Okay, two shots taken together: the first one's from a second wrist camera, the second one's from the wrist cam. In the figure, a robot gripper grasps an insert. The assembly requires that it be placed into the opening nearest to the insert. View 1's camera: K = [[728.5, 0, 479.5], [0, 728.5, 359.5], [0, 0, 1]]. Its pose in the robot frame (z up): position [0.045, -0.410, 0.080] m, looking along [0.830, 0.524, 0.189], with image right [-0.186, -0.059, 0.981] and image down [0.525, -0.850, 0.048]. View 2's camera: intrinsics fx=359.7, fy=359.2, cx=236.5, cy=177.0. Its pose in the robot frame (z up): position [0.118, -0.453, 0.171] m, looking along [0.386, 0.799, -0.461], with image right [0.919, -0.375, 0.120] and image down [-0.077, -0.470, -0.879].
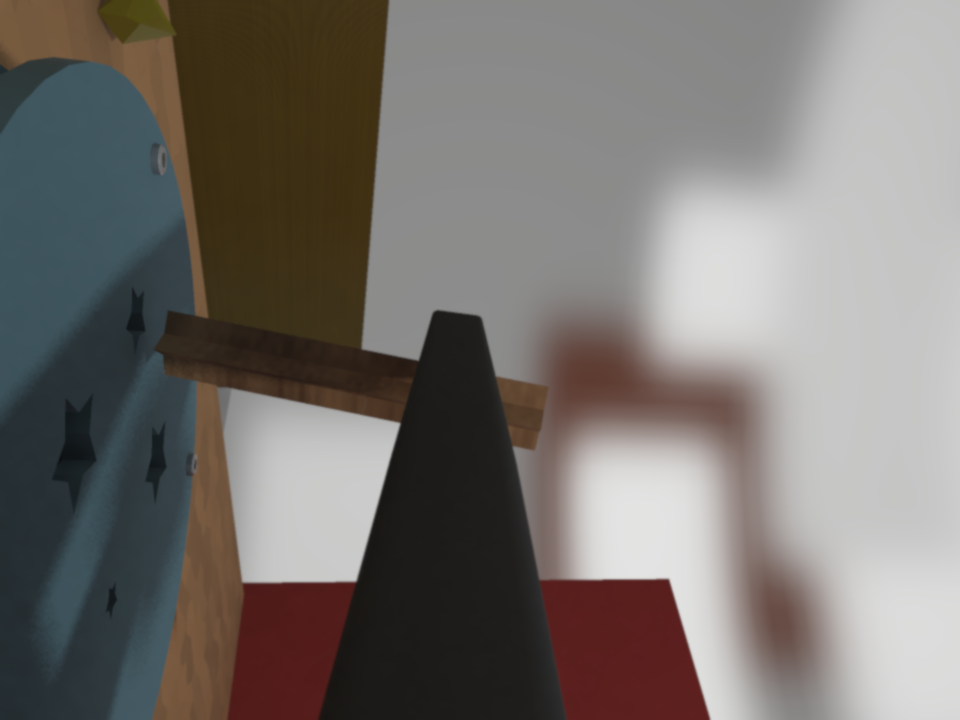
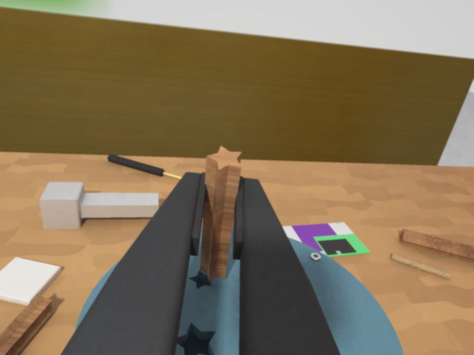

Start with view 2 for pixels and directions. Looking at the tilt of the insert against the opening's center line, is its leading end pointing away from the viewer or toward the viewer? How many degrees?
away, 16 degrees
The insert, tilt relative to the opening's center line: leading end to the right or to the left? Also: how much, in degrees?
right, 1 degree
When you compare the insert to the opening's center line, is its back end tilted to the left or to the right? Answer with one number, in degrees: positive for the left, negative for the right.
+1
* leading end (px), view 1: [171, 340]
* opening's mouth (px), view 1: [136, 318]
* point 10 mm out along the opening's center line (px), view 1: [192, 321]
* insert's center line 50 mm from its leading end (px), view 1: [420, 390]
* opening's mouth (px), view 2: [202, 279]
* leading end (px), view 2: [213, 270]
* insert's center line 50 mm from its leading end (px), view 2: [221, 203]
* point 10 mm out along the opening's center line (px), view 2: [204, 264]
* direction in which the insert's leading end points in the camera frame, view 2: [-0.10, 0.72, 0.69]
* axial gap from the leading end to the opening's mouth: 6 mm
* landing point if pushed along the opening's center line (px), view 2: [212, 279]
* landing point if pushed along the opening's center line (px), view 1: [140, 338]
